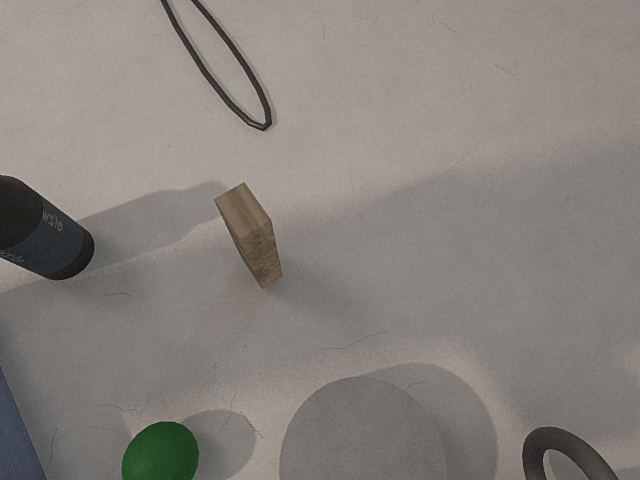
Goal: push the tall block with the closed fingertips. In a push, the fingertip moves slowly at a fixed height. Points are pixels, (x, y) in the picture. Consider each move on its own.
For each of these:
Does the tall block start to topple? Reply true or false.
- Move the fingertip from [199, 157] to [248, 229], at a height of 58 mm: true
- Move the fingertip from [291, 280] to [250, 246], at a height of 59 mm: true
